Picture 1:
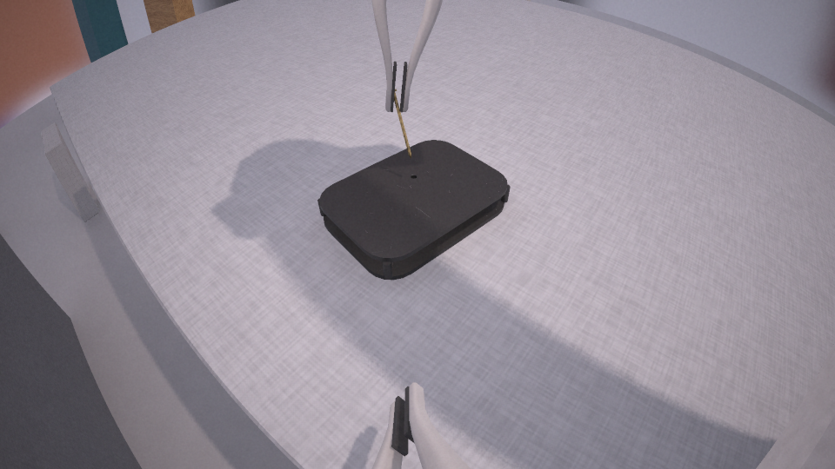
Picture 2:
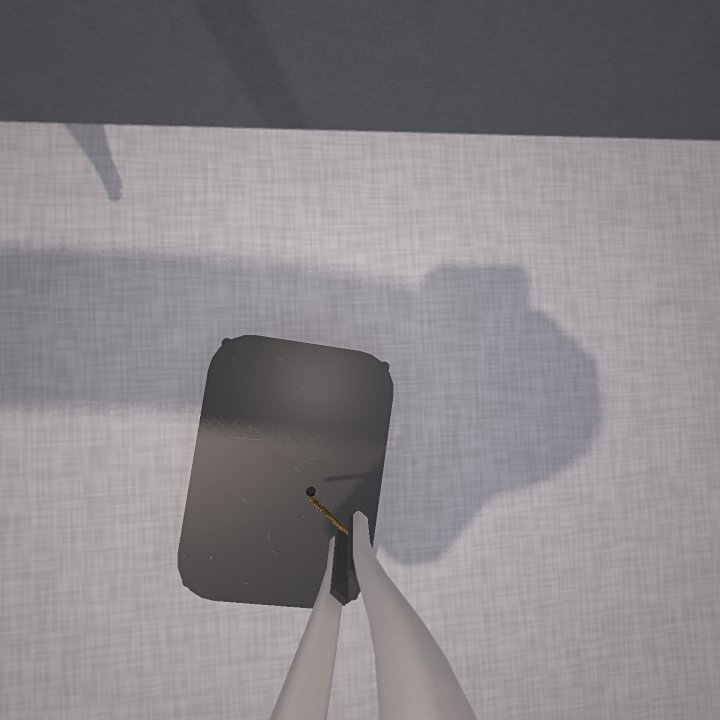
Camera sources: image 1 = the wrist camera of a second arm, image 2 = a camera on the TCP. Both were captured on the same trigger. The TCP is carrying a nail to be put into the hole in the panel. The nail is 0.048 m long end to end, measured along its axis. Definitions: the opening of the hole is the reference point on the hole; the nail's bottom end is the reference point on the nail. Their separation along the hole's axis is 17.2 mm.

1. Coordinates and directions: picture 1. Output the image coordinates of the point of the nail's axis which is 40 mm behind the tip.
x=396, y=101

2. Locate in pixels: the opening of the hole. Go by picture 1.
x=413, y=176

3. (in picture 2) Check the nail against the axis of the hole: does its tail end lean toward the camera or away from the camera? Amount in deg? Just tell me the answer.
Away, 3 deg

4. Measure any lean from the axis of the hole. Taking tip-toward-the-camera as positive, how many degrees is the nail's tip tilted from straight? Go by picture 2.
3 degrees

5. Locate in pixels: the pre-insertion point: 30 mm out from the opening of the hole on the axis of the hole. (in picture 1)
x=413, y=140

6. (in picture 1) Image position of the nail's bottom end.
x=411, y=158

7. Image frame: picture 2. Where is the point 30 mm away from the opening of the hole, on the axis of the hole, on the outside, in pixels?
x=310, y=514

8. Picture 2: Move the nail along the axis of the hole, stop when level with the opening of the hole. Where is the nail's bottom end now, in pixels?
x=310, y=485

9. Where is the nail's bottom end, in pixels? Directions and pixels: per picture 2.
x=309, y=496

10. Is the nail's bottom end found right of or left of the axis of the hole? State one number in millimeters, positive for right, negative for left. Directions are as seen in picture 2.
-0.6

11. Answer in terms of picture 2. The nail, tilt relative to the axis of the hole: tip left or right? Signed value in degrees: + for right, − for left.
-21

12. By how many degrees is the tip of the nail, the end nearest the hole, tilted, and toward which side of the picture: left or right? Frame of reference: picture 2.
21° to the left

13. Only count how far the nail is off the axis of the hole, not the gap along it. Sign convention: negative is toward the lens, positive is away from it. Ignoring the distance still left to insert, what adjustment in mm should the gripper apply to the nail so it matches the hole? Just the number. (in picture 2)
3.0

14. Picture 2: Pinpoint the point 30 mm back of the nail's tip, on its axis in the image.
x=340, y=525

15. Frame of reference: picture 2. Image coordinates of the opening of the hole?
x=311, y=491

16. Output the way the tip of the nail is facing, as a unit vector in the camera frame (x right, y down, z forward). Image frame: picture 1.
[0.24, 0.86, 0.46]

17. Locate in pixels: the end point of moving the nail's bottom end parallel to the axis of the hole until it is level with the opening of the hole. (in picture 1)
x=411, y=178

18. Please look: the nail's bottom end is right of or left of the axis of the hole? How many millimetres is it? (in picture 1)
Left, 1.7 mm

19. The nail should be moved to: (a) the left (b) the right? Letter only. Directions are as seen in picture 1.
b
